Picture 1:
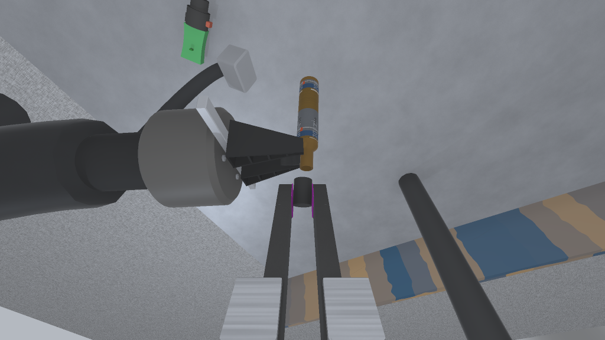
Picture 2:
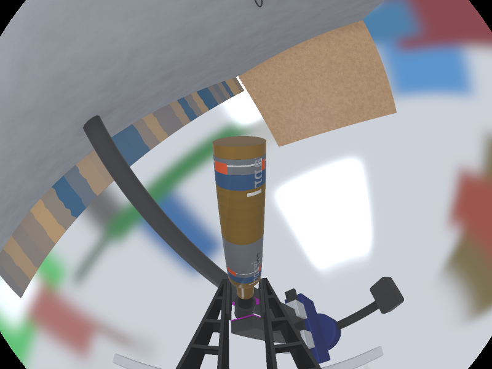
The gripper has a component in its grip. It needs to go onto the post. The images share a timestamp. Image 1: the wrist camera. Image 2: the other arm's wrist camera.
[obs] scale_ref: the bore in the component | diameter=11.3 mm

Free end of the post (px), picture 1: (306, 168)
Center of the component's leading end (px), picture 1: (303, 179)
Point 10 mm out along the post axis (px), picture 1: (306, 179)
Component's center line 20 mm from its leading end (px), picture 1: (302, 204)
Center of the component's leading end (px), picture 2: (245, 301)
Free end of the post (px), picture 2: (245, 292)
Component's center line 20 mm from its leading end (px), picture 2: (243, 313)
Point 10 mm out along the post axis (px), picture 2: (245, 299)
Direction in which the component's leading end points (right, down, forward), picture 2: [0.06, -0.90, -0.42]
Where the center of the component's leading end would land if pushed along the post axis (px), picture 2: (245, 295)
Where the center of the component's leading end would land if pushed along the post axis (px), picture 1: (303, 168)
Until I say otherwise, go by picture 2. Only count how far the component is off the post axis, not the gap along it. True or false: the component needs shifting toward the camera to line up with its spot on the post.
False
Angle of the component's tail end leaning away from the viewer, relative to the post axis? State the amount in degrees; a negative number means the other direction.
-0.1
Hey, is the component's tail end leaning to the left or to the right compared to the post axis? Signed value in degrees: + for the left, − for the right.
4.6
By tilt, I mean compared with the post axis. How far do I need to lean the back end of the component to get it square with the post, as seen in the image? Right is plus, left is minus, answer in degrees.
4.6°
